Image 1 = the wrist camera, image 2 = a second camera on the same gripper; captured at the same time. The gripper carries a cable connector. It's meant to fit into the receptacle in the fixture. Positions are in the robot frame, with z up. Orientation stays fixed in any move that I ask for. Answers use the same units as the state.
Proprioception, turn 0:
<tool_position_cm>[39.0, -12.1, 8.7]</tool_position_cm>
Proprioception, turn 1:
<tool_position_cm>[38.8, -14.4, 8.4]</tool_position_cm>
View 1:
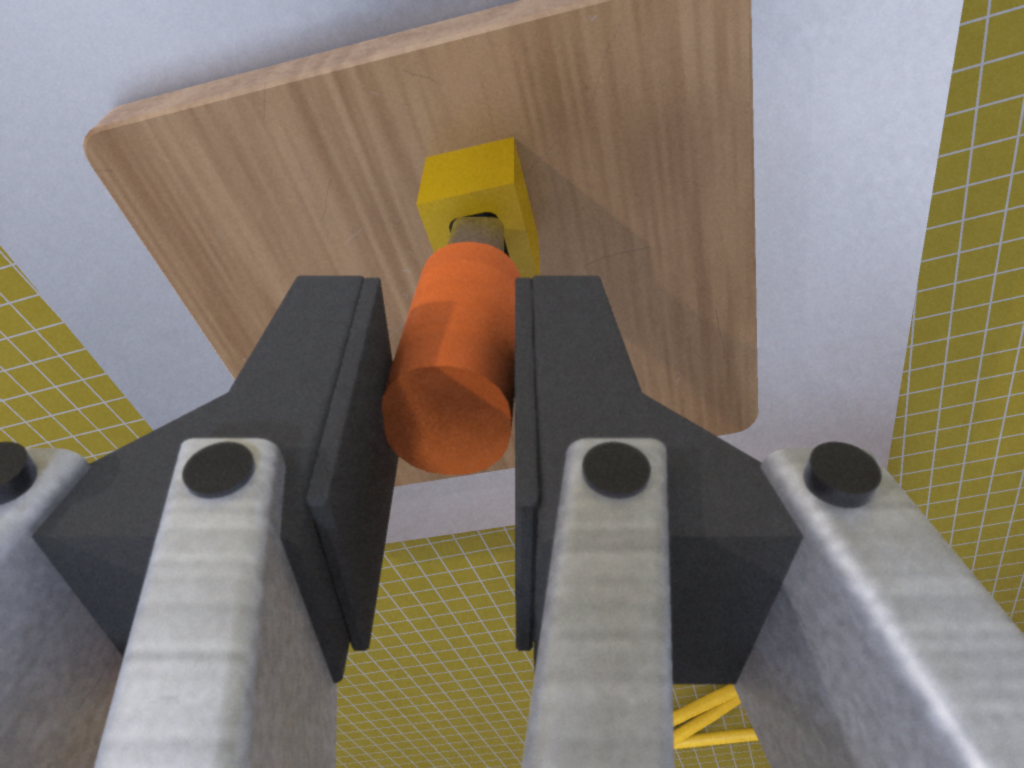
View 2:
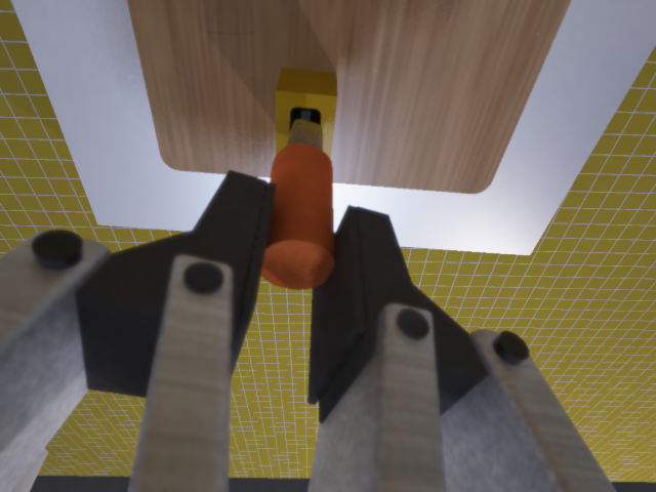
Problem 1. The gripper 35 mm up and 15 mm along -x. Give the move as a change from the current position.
[-1.5, 0.0, 3.5]
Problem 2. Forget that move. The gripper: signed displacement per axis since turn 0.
[-0.2, -2.3, -0.3]
